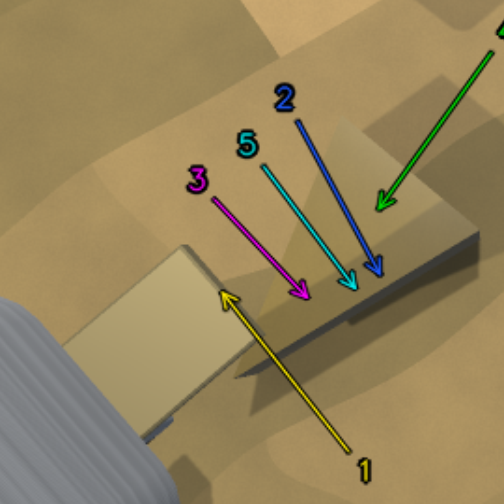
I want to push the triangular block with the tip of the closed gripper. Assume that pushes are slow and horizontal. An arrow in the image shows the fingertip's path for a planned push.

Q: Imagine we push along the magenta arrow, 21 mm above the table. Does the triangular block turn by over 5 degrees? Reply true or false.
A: true
